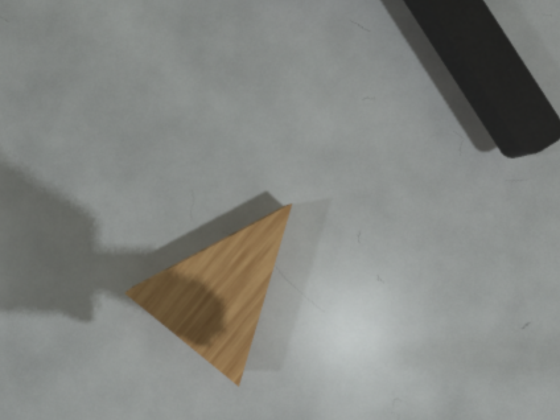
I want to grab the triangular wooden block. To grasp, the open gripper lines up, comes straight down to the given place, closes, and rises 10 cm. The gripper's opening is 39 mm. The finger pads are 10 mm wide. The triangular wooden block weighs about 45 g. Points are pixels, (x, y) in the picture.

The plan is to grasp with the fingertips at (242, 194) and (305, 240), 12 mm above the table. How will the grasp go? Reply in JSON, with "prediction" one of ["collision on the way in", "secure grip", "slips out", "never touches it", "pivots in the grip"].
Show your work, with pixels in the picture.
Way in: clear.
The fingers overlap it by 13 mm from their tips.
Width at the pads: 11 mm
Once gripped, the pads press on it about 25° from head-on.
Weight: about 45 g
Center of mass: (217, 290), 47 mm horizontally from the middle of where it's gripped
The pads can hold that.
Answer: {"prediction": "secure grip"}
